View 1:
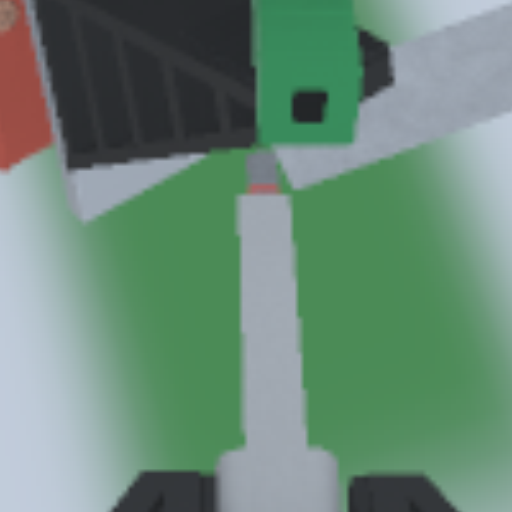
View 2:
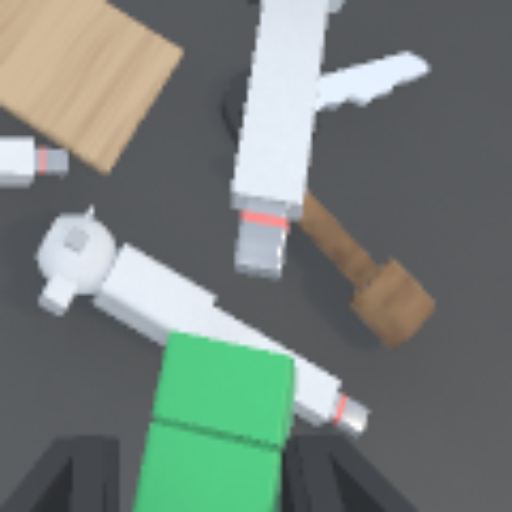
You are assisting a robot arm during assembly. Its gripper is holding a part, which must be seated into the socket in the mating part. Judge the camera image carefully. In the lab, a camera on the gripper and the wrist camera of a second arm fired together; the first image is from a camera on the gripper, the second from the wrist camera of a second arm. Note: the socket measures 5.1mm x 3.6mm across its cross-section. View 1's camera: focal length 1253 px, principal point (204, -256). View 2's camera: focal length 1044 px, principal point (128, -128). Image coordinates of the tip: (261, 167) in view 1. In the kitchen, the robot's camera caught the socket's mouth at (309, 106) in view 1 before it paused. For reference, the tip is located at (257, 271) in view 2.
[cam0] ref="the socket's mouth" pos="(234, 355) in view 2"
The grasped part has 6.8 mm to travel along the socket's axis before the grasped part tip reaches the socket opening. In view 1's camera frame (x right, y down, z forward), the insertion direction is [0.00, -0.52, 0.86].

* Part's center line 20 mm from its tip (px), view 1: (270, 349)
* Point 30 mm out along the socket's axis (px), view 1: (333, 377)
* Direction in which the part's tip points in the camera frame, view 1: [0.00, -0.50, 0.86]
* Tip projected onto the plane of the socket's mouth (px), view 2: (245, 345)
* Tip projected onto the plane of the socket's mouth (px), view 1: (259, 115)

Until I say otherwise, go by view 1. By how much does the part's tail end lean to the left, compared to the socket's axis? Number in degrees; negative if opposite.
0

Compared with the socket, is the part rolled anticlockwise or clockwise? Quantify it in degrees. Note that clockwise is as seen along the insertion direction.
Can't tell exactly from this view: somewhere between 16° clockwise and 12° anticlockwise. I'd look again from closer, or from another side.

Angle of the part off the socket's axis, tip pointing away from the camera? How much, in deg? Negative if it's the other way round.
1

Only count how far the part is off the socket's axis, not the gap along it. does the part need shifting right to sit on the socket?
yes

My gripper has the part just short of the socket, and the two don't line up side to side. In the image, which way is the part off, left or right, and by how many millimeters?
Left, 5.3 mm

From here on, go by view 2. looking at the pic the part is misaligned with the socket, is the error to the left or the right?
to the right

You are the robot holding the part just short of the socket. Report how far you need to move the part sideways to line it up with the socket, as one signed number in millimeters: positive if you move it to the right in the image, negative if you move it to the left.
-0.9 mm
